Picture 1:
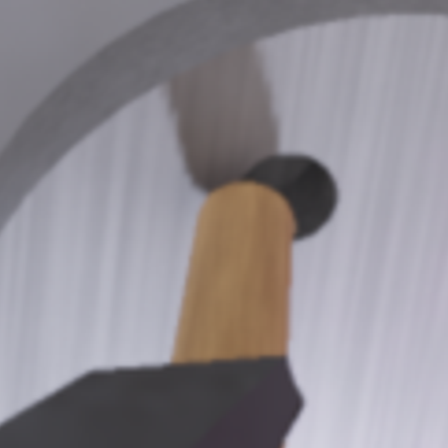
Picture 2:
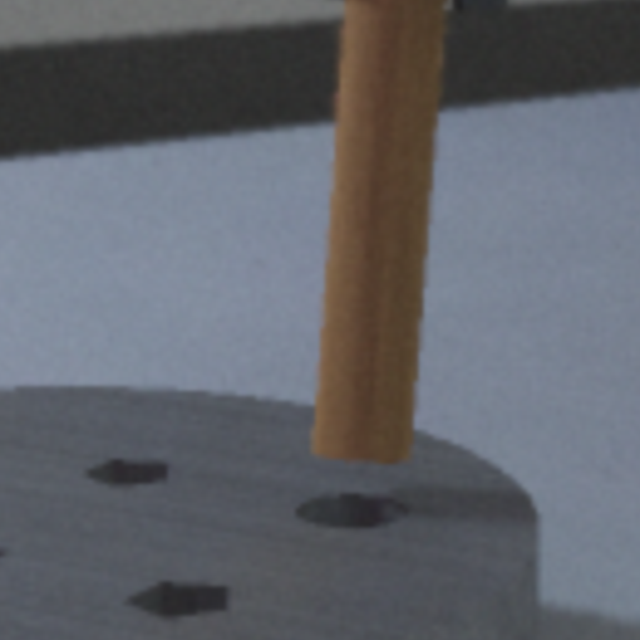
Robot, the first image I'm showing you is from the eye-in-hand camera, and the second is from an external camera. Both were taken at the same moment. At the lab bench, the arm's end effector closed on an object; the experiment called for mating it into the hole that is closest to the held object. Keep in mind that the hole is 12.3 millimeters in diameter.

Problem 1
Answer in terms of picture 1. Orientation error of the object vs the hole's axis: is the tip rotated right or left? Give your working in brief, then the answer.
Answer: Tip at (245, 224)
30 mm back along its center line: (232, 343)
If it were straight, that would be at (287, 342)
The difference has a component of 51.1 px left
At about 10.41 px/mm, that's 51.1 / 10.41 = 4.9 mm
Its rear end leans asin(4.9 / 30) = 9° that way, so its tip points right
Answer: Right
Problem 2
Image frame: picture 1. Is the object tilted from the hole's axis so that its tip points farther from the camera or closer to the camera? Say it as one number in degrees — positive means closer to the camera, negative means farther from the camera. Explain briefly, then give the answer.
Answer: Tip at (245, 224)
30 mm back along its center line: (232, 343)
If it were straight, that would be at (287, 342)
The difference has a component of 15.5 px closer to the camera
At about 8.48 px/mm, that's 15.5 / 8.48 = 1.8 mm
Its rear end leans asin(1.8 / 30) = 3° that way, so its tip points farther from the camera
Answer: -3
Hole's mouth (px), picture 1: (287, 198)
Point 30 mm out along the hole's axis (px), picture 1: (334, 307)
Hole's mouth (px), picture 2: (351, 510)
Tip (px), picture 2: (361, 455)
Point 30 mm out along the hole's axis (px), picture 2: (352, 243)
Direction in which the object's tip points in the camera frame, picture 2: [-0.08, 0.99, 0.11]
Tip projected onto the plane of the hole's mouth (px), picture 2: (361, 495)
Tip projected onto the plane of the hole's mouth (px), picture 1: (240, 209)
